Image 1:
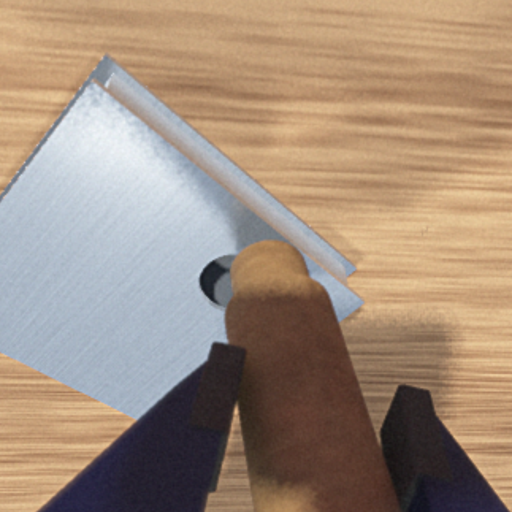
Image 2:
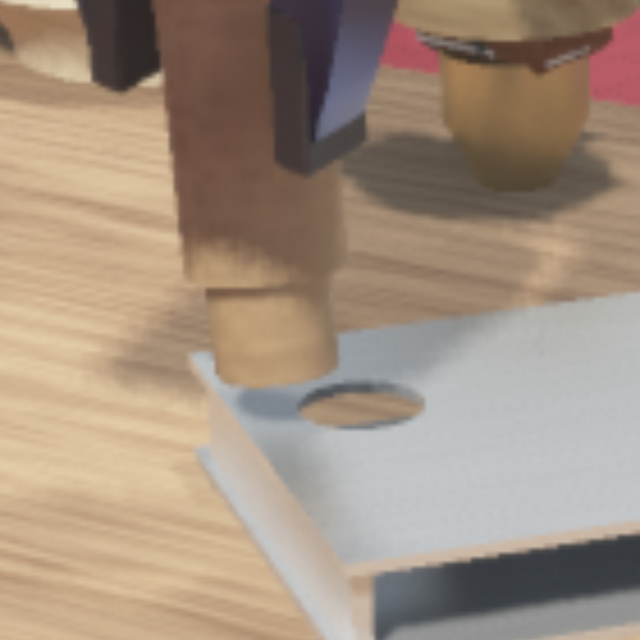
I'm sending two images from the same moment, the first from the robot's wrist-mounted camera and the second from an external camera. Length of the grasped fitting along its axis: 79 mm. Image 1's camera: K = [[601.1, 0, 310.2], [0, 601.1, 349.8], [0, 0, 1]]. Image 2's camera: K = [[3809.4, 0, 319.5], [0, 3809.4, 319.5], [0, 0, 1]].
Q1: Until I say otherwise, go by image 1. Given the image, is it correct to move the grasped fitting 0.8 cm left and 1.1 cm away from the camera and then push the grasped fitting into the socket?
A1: Not yet. Swing the grasped fitting's rear end 7 deg left and 5 deg toward the camera, pivoting on its tip. Then make that move, and slide it straight in.
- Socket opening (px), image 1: (236, 285)
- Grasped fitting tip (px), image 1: (267, 269)
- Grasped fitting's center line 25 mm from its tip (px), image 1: (285, 341)
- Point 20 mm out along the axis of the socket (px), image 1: (235, 334)
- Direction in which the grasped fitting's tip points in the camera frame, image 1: [-0.20, -0.73, 0.65]
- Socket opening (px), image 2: (361, 405)
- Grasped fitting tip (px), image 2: (277, 371)
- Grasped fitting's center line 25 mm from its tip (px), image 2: (261, 212)
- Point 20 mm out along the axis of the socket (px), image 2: (357, 284)
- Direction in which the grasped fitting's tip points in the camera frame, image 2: [0.10, 0.97, 0.23]
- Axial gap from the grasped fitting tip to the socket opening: 0.8 cm
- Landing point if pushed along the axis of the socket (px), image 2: (279, 420)
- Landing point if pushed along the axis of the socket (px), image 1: (266, 251)
